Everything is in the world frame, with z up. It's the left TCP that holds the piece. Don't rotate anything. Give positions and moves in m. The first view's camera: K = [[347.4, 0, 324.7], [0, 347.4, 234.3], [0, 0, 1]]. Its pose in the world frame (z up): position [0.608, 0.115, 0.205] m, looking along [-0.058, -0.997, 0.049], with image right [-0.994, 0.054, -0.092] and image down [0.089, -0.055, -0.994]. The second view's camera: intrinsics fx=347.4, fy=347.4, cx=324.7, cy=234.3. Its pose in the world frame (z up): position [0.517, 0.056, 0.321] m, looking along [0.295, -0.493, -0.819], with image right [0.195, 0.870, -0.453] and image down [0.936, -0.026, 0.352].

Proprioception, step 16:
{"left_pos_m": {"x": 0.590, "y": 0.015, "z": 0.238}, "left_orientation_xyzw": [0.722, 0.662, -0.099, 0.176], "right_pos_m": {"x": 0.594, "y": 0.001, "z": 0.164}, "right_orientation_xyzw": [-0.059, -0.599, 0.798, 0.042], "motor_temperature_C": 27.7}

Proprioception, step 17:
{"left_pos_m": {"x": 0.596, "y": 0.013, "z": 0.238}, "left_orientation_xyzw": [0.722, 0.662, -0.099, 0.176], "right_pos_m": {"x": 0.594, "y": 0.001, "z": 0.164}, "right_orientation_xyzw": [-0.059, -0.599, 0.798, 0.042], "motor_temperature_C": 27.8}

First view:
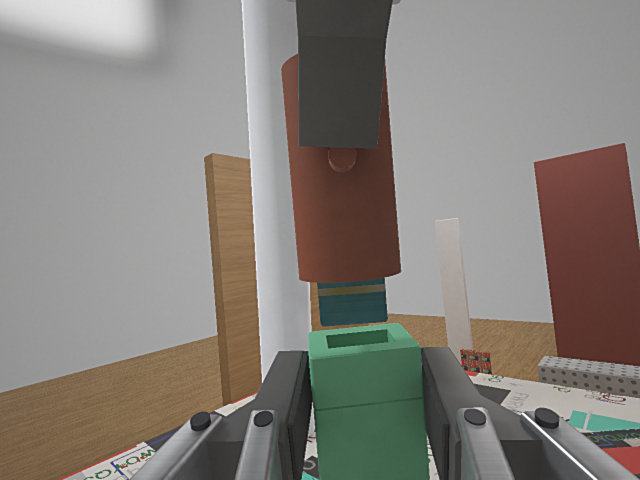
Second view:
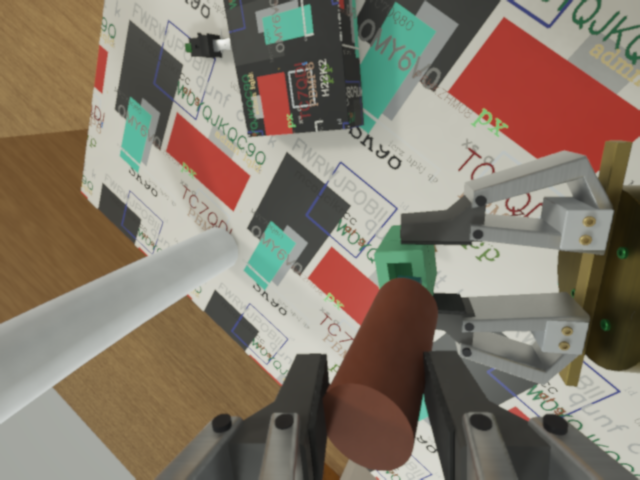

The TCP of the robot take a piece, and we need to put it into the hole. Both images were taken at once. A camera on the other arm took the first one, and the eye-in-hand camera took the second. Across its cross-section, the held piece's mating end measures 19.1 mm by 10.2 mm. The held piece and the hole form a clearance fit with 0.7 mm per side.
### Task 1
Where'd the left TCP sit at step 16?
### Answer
{"x": 0.590, "y": 0.015, "z": 0.238}
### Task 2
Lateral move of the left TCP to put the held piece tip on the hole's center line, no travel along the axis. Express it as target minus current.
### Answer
{"x": -0.002, "y": -0.005, "z": 0.001}
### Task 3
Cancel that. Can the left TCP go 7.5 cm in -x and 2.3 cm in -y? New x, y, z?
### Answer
{"x": 0.521, "y": -0.010, "z": 0.238}
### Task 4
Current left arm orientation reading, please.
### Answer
[0.722, 0.662, -0.099, 0.176]
